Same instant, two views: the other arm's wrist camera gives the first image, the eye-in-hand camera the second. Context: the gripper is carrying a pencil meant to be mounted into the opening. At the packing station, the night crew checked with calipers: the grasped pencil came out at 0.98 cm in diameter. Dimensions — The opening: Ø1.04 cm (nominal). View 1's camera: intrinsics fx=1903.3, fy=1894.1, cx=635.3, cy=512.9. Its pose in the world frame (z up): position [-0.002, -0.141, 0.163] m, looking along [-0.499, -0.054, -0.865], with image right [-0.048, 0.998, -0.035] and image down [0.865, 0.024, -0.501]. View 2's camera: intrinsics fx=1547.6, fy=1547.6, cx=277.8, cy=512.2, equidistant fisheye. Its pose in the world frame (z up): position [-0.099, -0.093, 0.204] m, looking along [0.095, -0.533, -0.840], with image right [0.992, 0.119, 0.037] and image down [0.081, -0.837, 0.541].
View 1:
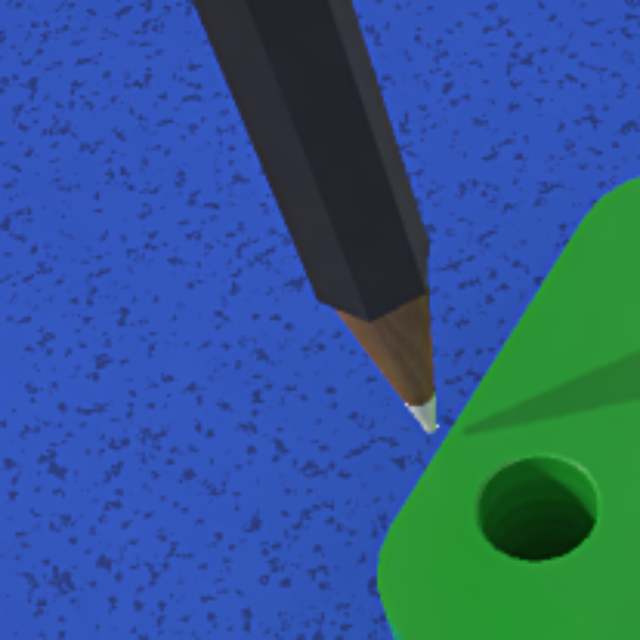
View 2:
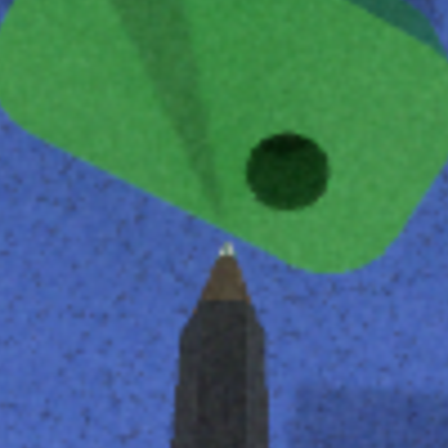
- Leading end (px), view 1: (431, 427)
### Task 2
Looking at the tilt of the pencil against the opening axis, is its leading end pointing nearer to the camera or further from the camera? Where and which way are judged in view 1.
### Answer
Nearer
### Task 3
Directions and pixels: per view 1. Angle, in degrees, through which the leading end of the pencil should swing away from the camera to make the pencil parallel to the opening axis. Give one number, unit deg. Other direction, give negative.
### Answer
2.1
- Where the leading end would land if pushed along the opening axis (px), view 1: (434, 440)
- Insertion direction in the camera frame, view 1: [0.04, 0.50, 0.87]
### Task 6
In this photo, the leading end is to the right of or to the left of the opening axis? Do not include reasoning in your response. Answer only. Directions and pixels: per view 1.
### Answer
Left
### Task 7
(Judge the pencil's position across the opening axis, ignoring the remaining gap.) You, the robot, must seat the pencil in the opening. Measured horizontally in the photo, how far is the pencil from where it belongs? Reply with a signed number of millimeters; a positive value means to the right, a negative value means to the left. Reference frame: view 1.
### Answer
-7.7 mm
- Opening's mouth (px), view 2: (287, 172)
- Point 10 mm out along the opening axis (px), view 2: (290, 201)
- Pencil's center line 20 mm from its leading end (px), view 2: (224, 325)
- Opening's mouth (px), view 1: (538, 506)
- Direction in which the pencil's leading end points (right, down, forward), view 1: [0.11, 0.52, 0.85]
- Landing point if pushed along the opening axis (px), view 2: (227, 238)
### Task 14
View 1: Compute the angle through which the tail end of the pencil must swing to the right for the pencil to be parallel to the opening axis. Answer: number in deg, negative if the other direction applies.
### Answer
4.0
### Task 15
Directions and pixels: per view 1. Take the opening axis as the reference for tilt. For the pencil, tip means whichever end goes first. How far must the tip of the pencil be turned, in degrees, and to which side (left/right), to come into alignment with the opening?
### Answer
4.0 degrees, left
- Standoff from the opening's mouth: 2.1 mm
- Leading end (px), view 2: (227, 245)
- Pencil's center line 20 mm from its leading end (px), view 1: (378, 285)
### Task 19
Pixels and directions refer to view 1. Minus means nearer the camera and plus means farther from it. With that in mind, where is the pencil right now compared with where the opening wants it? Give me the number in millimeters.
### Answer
+8.6 mm
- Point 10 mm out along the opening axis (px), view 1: (528, 444)
